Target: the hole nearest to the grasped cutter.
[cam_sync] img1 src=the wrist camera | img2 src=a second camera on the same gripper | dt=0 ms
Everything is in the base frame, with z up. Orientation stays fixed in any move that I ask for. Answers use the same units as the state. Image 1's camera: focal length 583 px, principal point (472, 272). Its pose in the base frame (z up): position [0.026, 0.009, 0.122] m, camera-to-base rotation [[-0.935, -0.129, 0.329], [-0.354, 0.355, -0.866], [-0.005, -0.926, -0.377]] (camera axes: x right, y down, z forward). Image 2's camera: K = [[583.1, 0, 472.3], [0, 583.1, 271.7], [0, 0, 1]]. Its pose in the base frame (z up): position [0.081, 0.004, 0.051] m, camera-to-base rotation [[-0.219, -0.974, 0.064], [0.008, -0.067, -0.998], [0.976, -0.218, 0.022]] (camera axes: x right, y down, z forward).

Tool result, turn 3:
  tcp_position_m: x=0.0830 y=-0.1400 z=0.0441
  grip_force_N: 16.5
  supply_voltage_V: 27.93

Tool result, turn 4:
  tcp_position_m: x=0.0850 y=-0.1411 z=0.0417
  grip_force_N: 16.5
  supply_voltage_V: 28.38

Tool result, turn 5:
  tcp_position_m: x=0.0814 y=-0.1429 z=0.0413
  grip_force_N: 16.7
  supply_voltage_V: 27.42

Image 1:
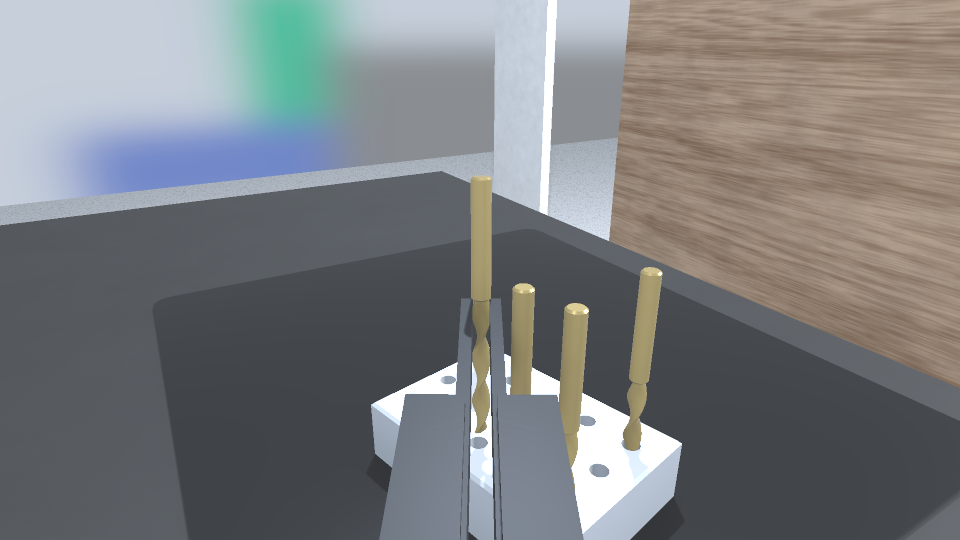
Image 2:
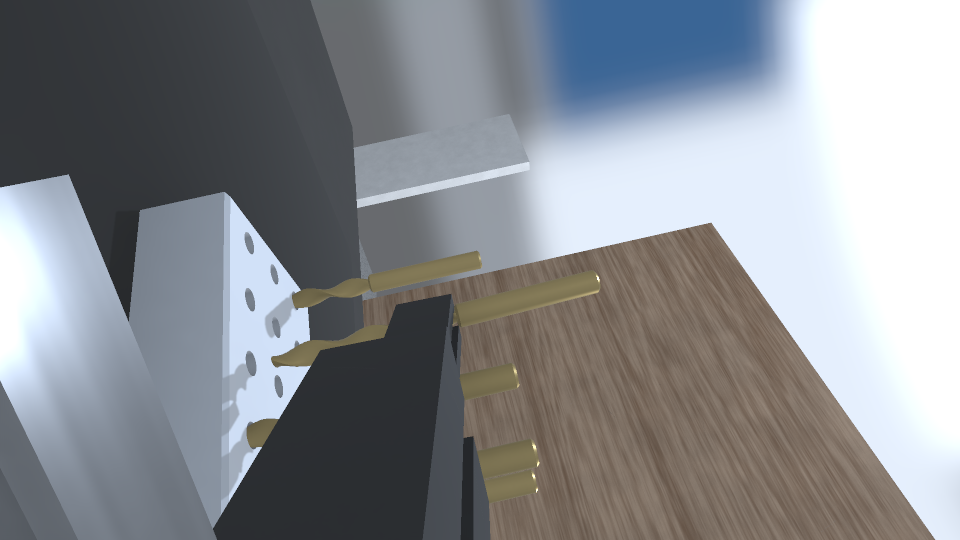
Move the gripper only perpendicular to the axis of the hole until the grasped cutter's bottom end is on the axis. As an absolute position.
x=0.0823 y=-0.1429 z=0.0413
